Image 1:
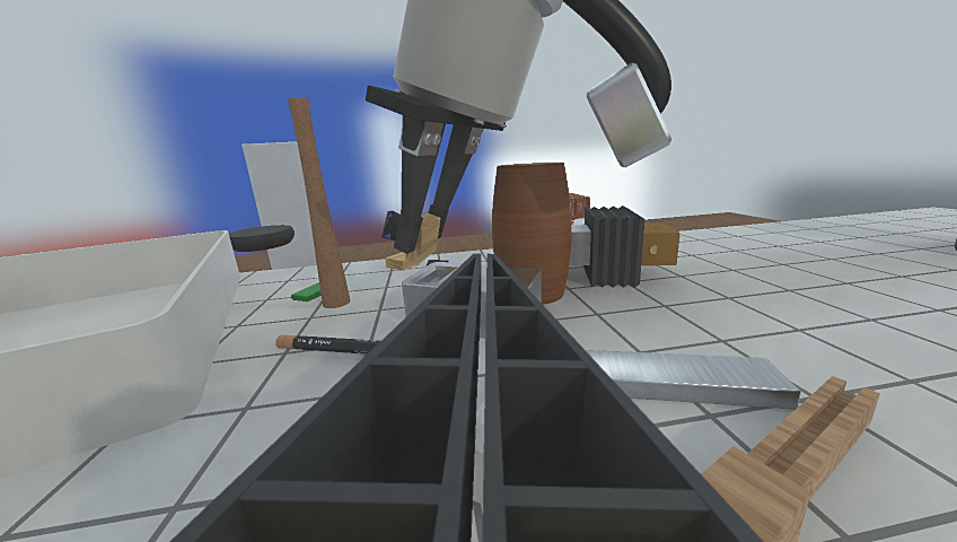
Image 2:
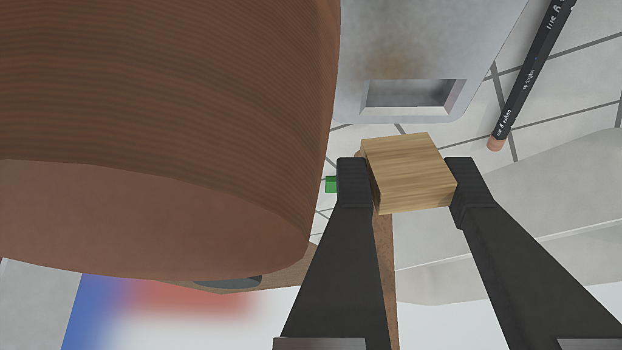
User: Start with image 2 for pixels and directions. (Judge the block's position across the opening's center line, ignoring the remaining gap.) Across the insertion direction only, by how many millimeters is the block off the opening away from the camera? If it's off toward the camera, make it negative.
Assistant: +10 mm
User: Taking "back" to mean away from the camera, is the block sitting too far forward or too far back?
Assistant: too far back
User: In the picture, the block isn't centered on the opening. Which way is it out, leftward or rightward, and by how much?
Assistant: Leftward, 7 mm
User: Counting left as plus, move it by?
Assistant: -7 mm
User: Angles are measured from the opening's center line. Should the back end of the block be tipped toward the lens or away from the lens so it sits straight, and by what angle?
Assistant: Away from the lens, 16.0°
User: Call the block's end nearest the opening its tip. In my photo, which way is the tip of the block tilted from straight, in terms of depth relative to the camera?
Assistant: Away from the camera
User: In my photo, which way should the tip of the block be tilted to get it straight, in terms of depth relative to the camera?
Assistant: Toward the camera
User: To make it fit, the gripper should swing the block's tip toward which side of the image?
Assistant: Right
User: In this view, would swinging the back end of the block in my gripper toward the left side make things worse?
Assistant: No
